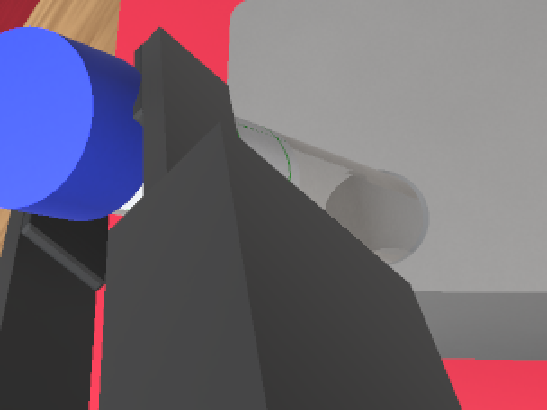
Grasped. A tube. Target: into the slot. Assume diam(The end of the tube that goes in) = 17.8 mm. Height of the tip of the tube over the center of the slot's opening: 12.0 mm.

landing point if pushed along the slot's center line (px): x=384, y=239
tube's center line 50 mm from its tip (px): x=268, y=187
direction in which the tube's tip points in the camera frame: [0.56, 0.16, 0.81]
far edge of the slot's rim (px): x=365, y=171
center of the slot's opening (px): x=375, y=217
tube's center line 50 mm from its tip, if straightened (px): x=357, y=113
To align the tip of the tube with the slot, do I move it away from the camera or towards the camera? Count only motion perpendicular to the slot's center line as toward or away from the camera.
away
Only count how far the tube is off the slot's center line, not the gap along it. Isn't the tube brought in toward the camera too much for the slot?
Yes
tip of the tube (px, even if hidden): x=380, y=219
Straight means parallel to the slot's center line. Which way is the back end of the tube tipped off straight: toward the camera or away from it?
The back end is tipped toward the camera.
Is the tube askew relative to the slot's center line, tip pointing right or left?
right
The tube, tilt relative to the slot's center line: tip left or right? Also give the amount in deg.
right, 18.9°
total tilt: 21.2°
